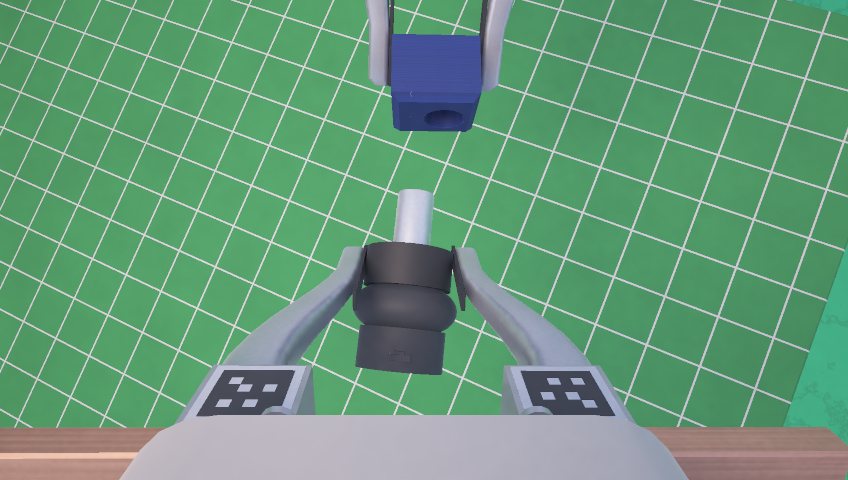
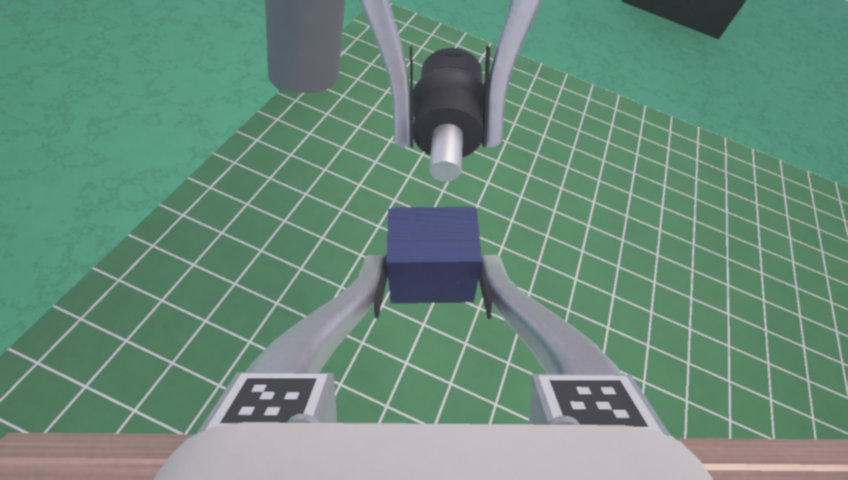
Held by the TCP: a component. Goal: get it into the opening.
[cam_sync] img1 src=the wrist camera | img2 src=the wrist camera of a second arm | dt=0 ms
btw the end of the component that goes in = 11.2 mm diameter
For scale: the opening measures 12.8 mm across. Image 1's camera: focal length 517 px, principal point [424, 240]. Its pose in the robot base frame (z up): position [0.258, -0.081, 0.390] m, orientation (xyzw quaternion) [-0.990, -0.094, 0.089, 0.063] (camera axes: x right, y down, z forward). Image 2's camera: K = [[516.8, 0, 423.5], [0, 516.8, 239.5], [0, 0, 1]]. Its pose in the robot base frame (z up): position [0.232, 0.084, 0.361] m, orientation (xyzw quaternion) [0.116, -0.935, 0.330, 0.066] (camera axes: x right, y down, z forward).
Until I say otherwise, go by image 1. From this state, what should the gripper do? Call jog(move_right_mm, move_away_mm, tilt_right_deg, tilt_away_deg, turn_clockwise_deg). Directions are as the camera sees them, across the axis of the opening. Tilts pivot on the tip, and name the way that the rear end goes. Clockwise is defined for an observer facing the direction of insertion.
jog(8.6, -0.2, 5, 0, 0)
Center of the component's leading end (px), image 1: [416, 194]
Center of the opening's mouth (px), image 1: [443, 119]
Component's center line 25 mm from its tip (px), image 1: [408, 273]
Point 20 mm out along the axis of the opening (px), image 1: [444, 179]
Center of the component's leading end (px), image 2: [445, 171]
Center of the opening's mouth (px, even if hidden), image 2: [421, 228]
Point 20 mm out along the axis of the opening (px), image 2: [420, 181]
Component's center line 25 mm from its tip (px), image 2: [448, 122]
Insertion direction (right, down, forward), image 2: [0.02, 0.83, -0.56]
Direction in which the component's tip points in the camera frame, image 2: [-0.07, 0.82, -0.57]
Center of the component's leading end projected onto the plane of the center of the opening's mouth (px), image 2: [448, 229]
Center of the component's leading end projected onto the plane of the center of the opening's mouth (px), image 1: [416, 119]
